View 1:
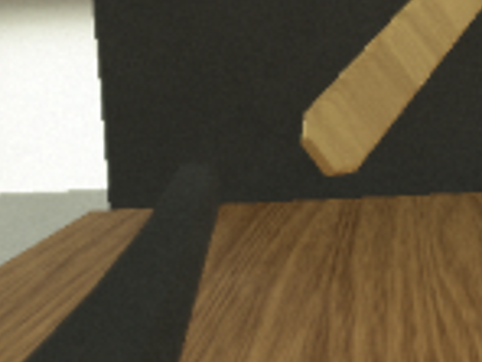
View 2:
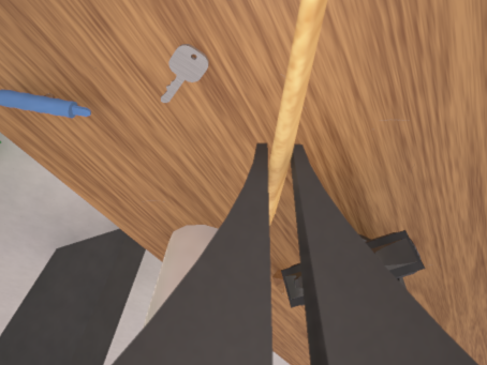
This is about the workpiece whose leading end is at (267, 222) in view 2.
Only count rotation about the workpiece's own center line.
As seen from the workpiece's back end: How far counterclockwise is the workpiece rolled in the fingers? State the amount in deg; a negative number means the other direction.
-24
